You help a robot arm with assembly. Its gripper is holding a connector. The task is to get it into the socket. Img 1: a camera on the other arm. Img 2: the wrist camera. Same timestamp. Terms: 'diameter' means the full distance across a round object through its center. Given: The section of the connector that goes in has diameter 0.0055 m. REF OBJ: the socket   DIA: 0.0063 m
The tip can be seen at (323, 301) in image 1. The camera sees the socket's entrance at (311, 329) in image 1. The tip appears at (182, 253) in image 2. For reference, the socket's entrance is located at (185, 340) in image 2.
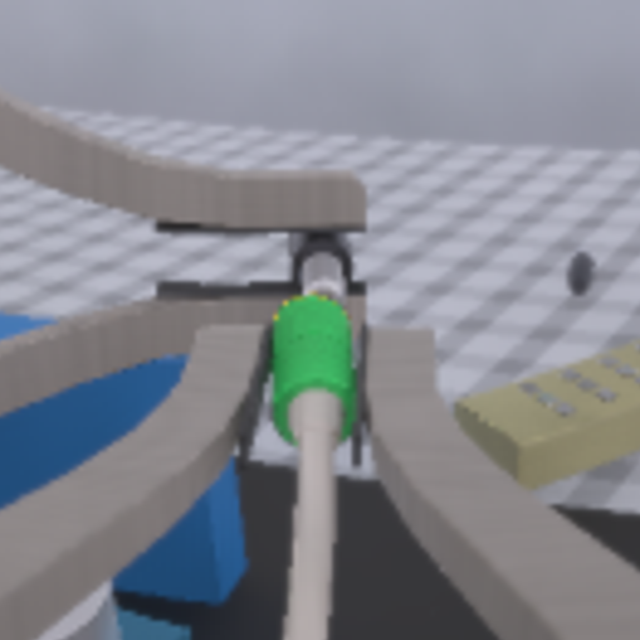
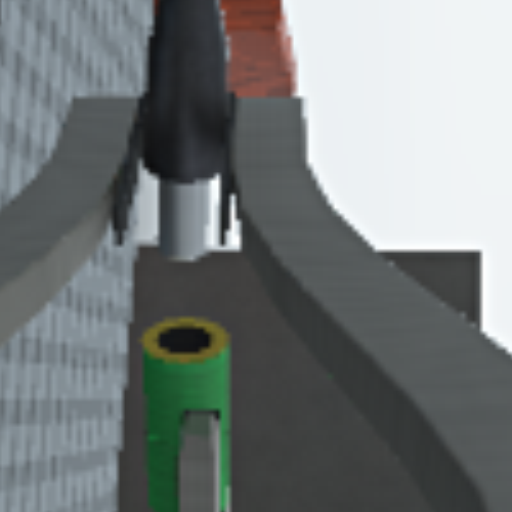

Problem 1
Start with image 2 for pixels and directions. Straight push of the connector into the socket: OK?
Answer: Not yet. Tilt the connector's back end 2 degrees to the left, pivoting on its tip. Move the connector 1.9 mm nearer to the camera. Then push it straight in.
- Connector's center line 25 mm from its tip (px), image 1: (319, 233)
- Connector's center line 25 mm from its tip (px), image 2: (187, 47)
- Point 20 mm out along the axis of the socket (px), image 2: (182, 185)
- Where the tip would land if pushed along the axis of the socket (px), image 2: (183, 331)
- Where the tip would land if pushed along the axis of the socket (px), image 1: (326, 331)
